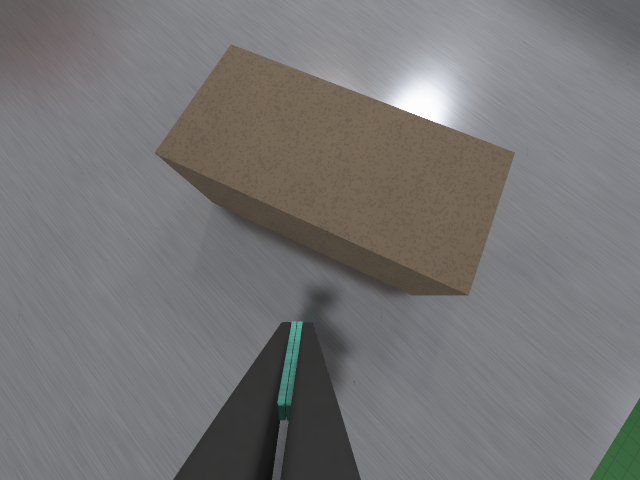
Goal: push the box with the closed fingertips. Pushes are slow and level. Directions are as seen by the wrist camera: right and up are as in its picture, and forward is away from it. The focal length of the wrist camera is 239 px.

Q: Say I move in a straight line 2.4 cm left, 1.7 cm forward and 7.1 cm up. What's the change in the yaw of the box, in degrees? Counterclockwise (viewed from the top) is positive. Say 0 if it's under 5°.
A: -14

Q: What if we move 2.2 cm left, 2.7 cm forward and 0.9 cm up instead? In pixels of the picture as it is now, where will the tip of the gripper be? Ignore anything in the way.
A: [260, 291]

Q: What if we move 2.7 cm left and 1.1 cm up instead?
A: [231, 302]

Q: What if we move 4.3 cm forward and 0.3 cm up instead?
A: [304, 296]

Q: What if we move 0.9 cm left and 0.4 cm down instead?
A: [275, 336]

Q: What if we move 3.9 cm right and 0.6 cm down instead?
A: [392, 342]

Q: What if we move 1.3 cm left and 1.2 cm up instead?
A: [266, 299]

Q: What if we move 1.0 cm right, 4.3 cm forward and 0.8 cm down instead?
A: [321, 314]

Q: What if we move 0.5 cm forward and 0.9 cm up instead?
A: [298, 304]
